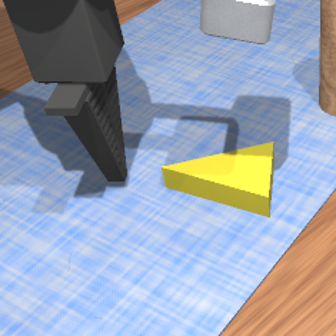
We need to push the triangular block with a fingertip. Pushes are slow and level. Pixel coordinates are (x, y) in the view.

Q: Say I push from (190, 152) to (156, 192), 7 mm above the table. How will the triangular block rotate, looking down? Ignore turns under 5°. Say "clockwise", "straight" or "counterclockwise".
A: counterclockwise
